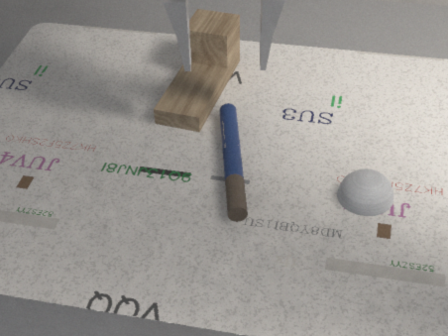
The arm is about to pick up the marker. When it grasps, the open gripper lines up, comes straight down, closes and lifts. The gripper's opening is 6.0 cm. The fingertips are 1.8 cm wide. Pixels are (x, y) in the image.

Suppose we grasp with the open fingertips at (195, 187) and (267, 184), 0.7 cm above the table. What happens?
It's held firmly, and lifts cleanly.
